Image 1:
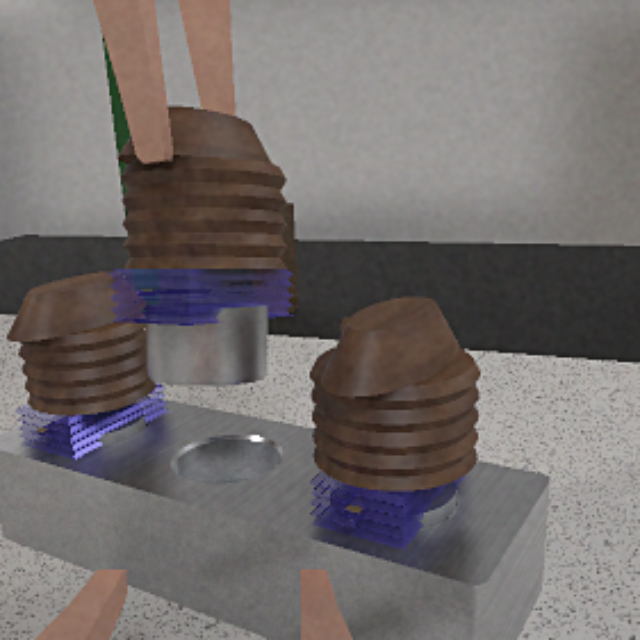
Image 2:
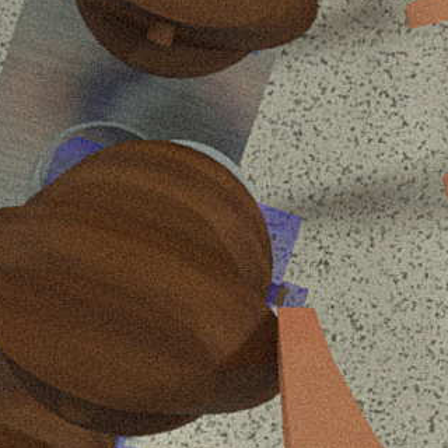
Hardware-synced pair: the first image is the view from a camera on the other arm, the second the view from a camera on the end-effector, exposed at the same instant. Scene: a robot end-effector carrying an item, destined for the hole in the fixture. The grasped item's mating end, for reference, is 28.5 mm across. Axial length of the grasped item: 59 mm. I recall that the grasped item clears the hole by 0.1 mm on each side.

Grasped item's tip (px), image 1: (208, 377)
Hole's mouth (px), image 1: (227, 457)
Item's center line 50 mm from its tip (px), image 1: (204, 159)
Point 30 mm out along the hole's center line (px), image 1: (218, 351)
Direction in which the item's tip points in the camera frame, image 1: [0.00, 0.99, 0.16]
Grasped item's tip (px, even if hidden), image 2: (180, 216)
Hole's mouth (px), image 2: (101, 194)
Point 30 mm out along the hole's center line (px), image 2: (91, 236)
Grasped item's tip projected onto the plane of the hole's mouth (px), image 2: (177, 180)
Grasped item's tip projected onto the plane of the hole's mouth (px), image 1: (218, 484)
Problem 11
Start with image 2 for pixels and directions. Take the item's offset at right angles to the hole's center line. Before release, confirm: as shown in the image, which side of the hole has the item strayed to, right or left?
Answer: Right
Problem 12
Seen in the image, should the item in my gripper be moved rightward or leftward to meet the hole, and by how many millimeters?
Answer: Leftward, 15.7 mm
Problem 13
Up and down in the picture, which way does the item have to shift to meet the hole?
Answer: Down
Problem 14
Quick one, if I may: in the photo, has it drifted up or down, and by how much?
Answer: Up, 2.7 mm
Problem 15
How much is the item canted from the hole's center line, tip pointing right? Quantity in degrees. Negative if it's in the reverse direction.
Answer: 11
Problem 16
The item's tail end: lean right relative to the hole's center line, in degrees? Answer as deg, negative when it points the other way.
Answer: -11
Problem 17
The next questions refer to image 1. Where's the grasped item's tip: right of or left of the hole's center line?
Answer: Left
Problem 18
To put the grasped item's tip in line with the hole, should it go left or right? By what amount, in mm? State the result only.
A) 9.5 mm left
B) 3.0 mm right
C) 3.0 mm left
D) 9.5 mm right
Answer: B
